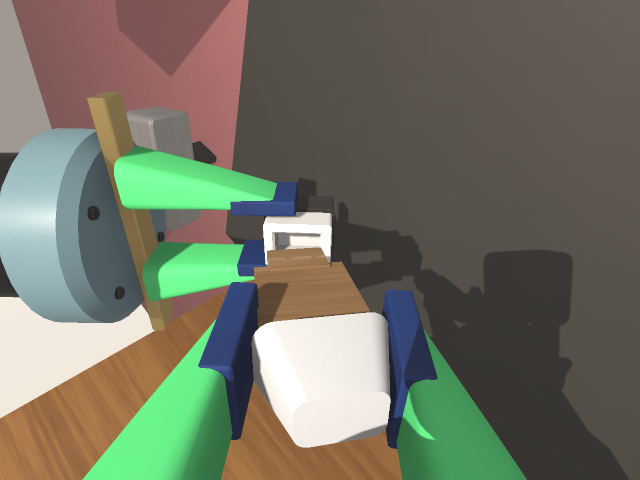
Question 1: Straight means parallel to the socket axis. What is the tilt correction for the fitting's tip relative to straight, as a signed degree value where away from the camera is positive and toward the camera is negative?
-10°
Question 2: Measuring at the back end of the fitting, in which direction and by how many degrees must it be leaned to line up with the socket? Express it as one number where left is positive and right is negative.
+12°
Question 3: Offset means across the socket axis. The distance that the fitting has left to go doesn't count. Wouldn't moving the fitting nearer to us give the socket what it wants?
No
